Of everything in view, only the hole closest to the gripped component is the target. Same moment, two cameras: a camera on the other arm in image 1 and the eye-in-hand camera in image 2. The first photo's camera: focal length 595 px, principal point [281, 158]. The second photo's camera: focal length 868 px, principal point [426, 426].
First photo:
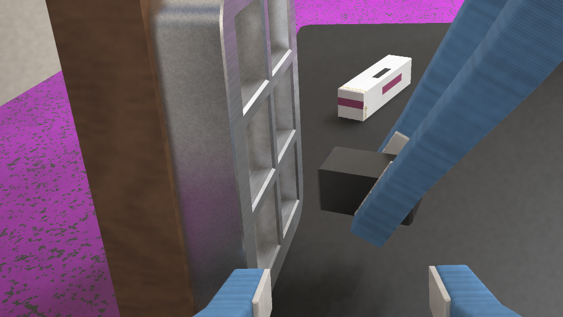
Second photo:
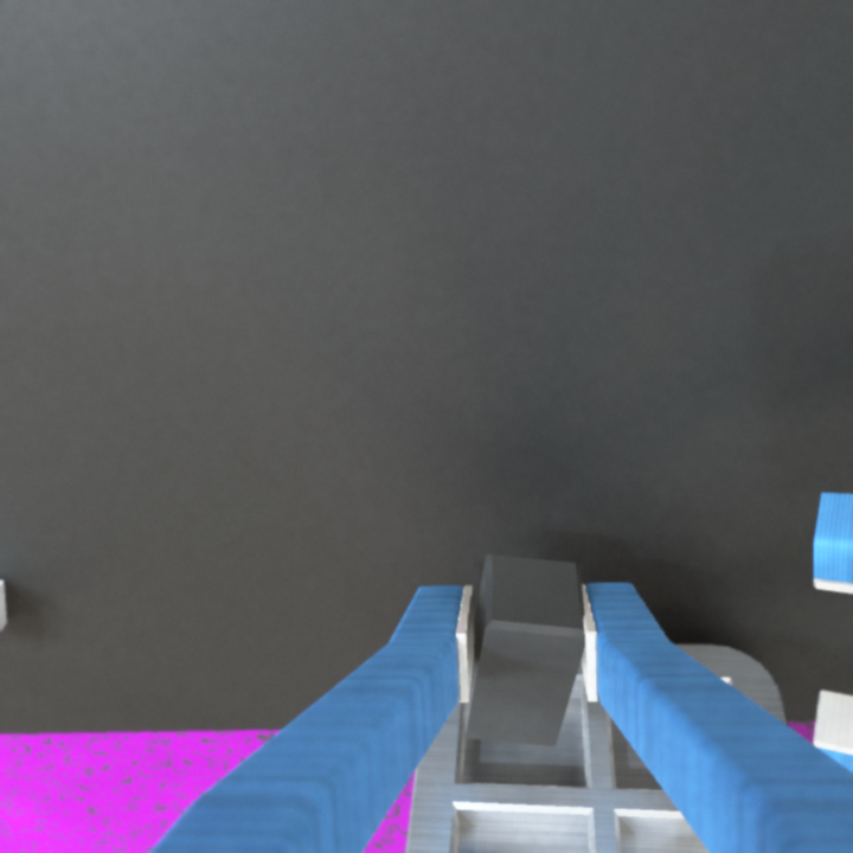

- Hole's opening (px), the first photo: [290, 188]
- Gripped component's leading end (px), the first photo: [325, 177]
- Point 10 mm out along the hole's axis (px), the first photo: [317, 190]
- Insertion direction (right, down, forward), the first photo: [-0.97, -0.06, 0.24]
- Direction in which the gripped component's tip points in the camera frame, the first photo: [-0.91, -0.14, 0.38]
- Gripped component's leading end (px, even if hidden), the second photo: [508, 706]
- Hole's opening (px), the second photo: [523, 726]
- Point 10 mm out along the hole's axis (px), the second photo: [521, 695]
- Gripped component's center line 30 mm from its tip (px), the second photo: [533, 599]
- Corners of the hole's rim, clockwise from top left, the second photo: [466, 675], [581, 677], [587, 785], [458, 780]
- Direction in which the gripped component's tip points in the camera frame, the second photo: [-0.08, 0.79, 0.61]
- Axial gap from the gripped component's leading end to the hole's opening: 12 mm
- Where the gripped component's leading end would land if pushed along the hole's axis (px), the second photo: [511, 744]
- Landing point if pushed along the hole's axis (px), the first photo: [291, 174]

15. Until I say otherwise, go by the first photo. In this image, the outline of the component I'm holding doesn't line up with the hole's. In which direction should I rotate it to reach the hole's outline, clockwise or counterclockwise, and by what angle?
Clockwise, 2°.

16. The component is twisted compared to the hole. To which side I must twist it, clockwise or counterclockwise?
Clockwise

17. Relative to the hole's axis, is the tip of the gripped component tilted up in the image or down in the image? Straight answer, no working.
Up

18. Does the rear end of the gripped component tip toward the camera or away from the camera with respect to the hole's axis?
Toward

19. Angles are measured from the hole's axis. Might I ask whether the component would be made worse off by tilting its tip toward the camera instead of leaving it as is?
No
